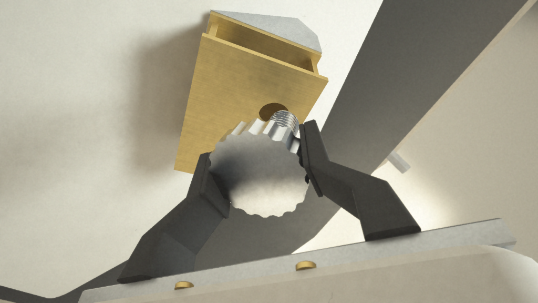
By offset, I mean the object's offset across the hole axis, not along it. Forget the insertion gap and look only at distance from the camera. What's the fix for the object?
Move it away from the camera.

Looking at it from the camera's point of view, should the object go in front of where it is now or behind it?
behind

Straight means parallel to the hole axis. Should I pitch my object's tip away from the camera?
No.

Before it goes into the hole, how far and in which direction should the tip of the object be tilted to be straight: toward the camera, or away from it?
16° toward the camera

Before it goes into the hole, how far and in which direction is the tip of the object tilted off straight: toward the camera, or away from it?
16° away from the camera

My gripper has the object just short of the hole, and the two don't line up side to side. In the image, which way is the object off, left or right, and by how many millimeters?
Right, 5.4 mm

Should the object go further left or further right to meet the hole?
left

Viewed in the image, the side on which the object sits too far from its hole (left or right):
Right

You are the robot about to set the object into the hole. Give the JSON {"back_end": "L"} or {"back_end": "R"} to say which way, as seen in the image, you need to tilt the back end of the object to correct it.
{"back_end": "R"}

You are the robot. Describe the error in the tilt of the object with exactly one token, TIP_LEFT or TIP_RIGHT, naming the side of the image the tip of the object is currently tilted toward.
TIP_RIGHT

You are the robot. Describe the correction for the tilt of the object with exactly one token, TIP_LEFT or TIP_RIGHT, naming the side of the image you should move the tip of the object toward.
TIP_LEFT
